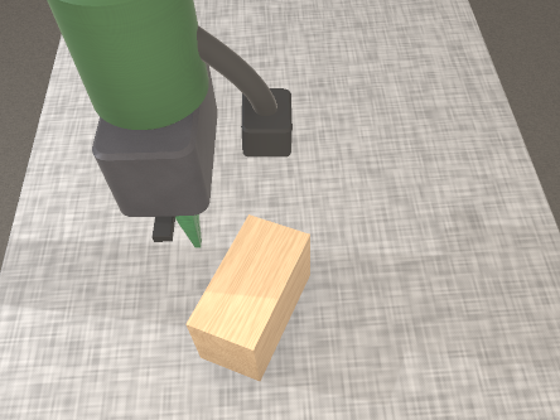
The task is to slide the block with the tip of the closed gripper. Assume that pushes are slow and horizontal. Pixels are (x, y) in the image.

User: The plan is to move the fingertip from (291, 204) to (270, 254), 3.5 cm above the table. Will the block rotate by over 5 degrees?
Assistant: No.
